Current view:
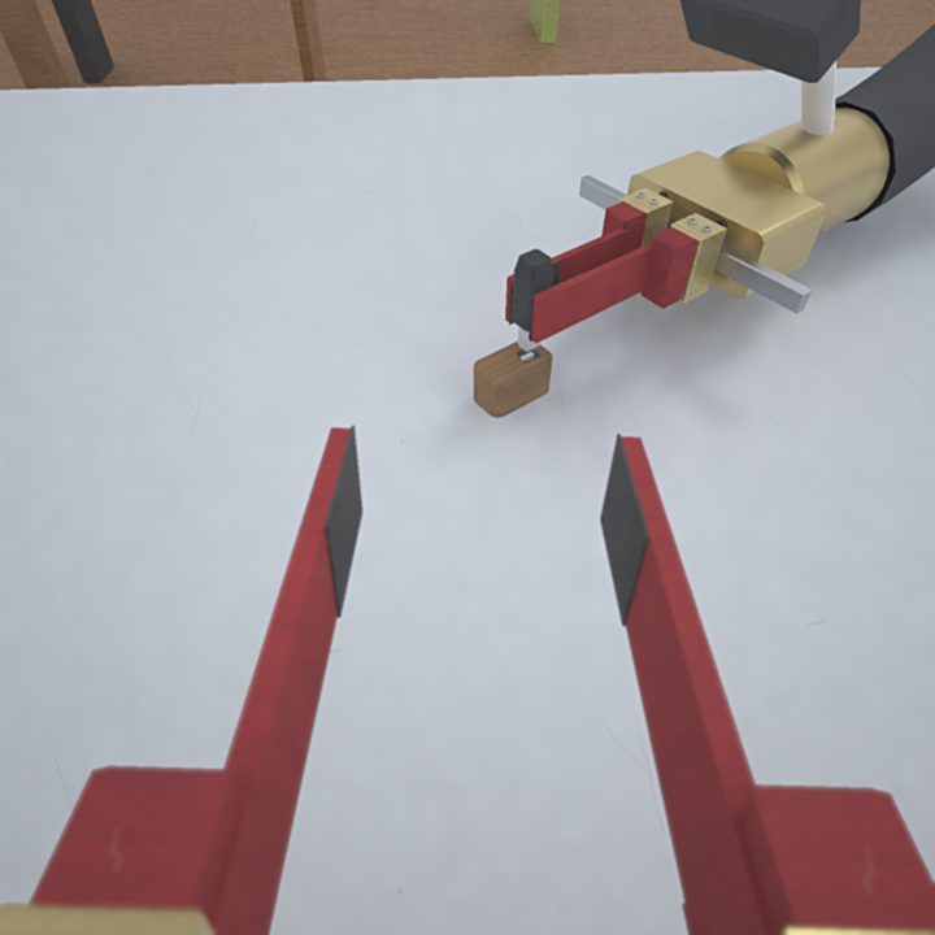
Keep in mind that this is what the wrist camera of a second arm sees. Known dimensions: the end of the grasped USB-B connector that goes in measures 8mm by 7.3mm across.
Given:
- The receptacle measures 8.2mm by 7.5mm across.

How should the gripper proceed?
It's lined up and straight, so guide it straight in.
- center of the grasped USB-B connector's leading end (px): (527, 344)
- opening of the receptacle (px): (527, 354)
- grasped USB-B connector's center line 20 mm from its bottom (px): (531, 305)
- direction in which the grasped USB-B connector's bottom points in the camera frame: [0.00, 0.67, 0.75]
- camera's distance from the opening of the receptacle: 29.5 cm
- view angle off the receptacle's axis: 52°
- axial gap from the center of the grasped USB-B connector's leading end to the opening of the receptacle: 5.4 mm
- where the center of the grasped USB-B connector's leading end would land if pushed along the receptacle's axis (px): (527, 354)
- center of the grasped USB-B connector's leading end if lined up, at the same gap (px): (527, 344)
